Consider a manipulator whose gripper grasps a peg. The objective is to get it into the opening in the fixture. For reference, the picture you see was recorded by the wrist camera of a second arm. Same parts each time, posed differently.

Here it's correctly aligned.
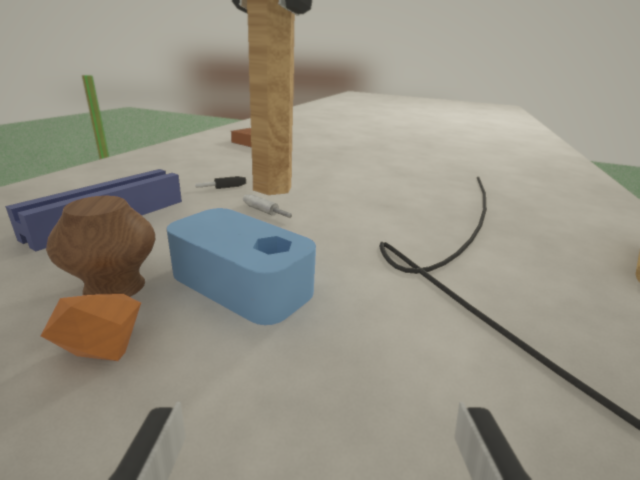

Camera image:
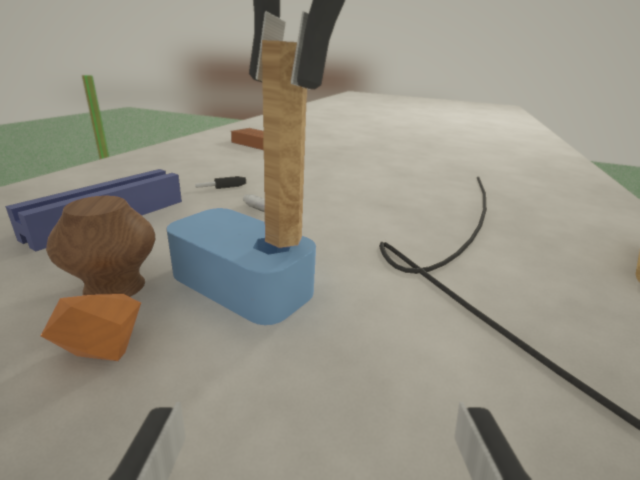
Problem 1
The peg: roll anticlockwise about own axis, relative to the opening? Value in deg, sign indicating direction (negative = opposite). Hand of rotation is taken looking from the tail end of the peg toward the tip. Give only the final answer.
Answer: -4
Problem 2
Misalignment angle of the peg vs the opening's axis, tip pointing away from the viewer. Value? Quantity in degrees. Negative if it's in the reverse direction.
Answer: 0
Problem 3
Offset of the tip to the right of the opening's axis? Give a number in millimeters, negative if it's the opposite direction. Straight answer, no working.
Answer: 5.5
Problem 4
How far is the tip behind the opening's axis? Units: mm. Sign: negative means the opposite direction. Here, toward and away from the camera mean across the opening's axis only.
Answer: -1.6
